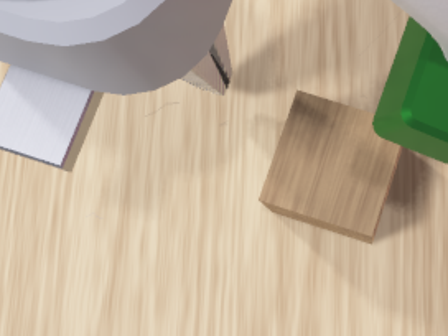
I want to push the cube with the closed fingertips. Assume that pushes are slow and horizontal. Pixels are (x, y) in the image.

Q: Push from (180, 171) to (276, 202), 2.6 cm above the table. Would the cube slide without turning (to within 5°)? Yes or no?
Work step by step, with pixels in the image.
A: In the image, it goes mostly right.
The center of mass is at (336, 170). Projected to the push's height, it's at (335, 166).
The push's line passes below the center of mass.
Pushing right, below the center of mass, turns it counterclockwise.
Answer: No
